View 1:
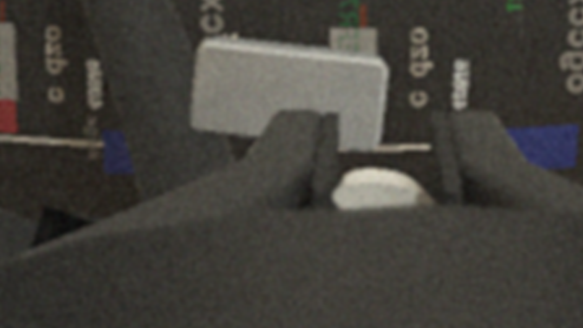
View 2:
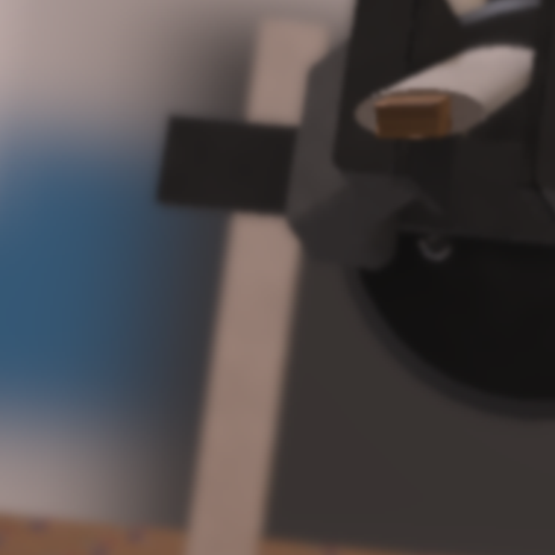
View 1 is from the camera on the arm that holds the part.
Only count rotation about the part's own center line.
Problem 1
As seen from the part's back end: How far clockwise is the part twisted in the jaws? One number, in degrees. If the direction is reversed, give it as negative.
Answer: +7
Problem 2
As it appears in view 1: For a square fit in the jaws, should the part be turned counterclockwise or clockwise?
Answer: Counterclockwise
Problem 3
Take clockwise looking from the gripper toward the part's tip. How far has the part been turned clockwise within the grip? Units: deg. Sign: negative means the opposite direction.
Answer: +7
